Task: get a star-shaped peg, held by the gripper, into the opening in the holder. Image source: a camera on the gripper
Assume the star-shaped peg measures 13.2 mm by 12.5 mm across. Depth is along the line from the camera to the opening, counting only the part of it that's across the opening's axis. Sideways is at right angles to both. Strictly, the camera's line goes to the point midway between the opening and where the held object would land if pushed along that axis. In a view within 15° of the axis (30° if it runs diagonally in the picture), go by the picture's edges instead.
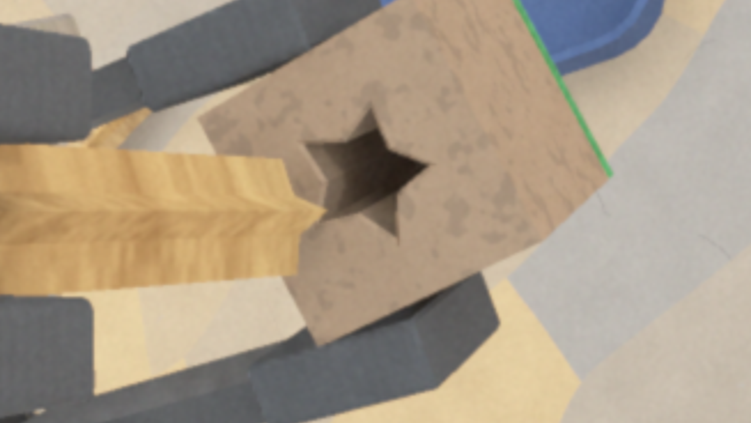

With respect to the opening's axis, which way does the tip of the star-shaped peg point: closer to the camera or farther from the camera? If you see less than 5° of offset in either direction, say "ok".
ok
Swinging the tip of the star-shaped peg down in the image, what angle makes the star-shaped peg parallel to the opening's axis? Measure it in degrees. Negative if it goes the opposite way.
-12
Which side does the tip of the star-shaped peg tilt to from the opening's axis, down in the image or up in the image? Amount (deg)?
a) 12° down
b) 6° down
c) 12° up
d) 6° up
a
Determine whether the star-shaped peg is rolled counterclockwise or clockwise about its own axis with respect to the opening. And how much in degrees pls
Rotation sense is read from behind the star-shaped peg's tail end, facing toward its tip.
1° counterclockwise
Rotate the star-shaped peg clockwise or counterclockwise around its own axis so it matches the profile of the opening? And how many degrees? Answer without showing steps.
1° clockwise
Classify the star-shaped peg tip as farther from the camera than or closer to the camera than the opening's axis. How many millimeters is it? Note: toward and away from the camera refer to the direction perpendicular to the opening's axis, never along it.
11.3 mm farther
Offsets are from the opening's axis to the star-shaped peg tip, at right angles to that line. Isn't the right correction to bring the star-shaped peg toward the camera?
Yes
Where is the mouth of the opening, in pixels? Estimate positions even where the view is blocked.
(361, 176)
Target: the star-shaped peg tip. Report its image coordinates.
(274, 219)
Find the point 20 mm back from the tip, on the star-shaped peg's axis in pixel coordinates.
(181, 220)
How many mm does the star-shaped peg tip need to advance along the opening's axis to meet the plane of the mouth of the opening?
1.2 mm
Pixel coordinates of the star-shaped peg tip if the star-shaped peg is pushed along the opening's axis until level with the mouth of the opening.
(278, 217)
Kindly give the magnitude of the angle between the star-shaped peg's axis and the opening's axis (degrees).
12
